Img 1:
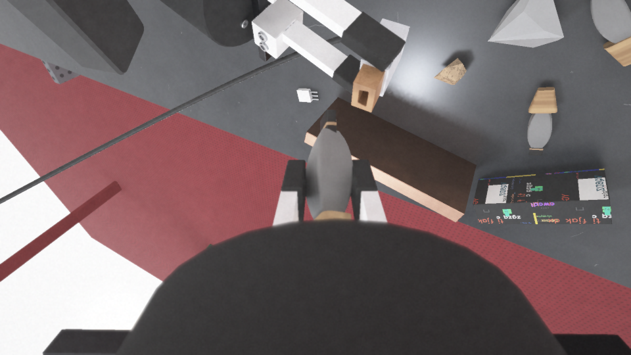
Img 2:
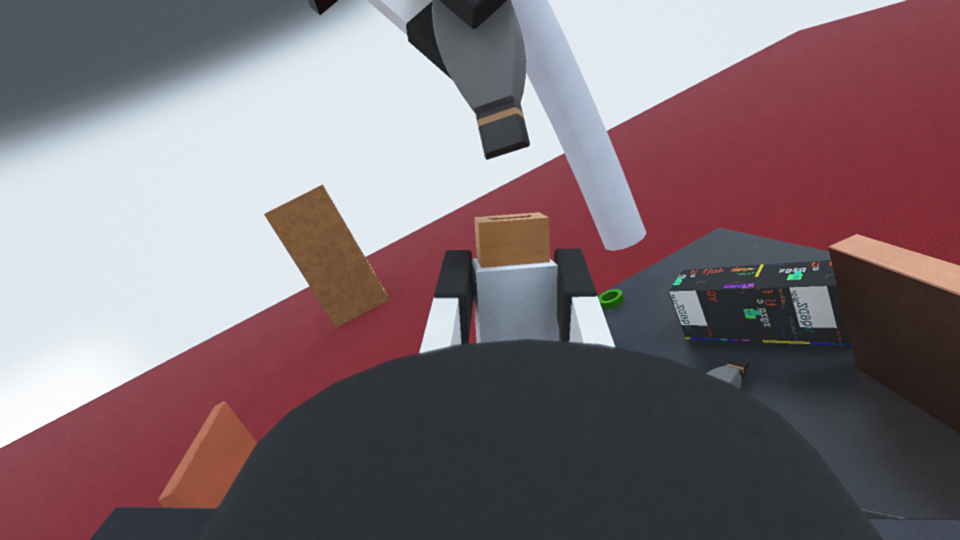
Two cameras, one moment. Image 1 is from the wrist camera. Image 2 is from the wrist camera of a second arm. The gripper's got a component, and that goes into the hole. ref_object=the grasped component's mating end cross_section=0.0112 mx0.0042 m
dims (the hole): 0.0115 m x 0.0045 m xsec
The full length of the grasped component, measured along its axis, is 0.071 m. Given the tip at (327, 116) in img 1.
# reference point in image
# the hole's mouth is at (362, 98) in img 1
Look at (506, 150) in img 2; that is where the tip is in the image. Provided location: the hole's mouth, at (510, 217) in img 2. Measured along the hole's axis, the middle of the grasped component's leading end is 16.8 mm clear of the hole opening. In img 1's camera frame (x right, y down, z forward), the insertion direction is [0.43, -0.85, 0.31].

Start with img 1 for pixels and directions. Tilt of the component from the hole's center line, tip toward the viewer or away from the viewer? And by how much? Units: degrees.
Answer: 12° away
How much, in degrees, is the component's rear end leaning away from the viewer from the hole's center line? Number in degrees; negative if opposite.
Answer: -12
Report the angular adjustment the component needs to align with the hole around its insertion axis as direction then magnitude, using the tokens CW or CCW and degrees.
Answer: CCW 20
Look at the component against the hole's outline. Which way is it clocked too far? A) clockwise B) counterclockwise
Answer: A
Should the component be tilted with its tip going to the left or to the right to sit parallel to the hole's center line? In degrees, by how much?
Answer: 23° right
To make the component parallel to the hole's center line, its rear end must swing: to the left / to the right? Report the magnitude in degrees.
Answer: 23° left
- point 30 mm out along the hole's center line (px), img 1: (336, 150)
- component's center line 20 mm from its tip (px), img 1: (327, 154)
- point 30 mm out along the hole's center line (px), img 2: (504, 94)
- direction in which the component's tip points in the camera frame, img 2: [0.20, 0.96, -0.19]
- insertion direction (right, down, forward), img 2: [0.06, 0.97, 0.24]
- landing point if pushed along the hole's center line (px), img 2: (509, 223)
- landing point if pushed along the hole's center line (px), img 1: (342, 88)
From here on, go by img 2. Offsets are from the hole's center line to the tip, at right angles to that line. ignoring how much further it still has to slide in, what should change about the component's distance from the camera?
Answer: make it farther
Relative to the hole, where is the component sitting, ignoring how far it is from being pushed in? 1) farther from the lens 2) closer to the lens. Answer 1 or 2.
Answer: 2
